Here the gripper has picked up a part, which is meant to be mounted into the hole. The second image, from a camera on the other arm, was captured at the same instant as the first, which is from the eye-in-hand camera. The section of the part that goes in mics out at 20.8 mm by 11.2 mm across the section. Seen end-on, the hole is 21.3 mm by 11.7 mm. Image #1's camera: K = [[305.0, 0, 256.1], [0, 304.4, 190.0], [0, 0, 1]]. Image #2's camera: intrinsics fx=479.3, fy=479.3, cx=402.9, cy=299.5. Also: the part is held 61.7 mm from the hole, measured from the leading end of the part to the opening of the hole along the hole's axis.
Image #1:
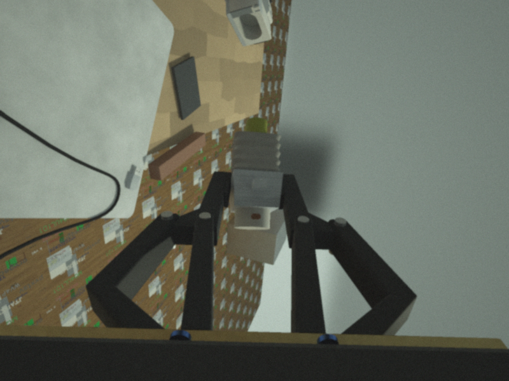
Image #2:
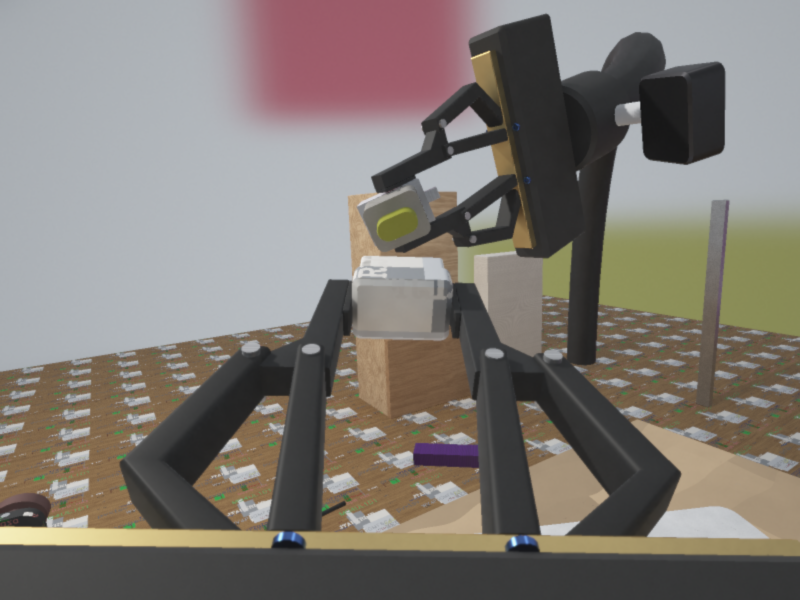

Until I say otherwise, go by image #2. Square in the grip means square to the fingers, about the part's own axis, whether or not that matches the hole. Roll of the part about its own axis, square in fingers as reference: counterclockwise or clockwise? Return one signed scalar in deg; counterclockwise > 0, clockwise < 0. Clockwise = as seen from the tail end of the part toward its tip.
-6
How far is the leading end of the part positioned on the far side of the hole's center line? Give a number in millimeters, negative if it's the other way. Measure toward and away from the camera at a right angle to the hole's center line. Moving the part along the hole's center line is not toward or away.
0.1
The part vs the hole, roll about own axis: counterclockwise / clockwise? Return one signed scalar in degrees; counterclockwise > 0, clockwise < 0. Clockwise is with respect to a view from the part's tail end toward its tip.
-25
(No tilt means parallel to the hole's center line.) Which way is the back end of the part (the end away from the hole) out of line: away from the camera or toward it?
Away from the camera
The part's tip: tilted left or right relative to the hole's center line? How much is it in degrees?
1° right
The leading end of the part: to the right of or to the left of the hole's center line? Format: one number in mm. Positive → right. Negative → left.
-1.8
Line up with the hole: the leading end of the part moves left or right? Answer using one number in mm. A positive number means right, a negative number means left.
1.8
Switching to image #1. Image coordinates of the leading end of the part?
(255, 124)
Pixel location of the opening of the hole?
(249, 27)
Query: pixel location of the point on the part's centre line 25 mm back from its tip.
(254, 168)
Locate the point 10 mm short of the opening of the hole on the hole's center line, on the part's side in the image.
(250, 42)
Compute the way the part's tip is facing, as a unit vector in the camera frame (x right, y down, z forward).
[0.03, -0.98, 0.18]
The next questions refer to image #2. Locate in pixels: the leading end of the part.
(397, 226)
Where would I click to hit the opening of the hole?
(401, 281)
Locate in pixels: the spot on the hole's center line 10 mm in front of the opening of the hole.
(401, 270)
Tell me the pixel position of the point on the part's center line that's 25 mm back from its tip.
(396, 215)
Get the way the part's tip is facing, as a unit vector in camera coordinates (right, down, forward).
[0.03, 0.38, -0.93]
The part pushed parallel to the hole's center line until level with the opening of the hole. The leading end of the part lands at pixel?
(396, 281)
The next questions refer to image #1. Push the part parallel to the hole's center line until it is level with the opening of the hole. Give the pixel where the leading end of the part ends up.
(250, 29)
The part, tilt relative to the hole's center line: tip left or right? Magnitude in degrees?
5° right
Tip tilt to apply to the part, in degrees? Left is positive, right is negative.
+5°
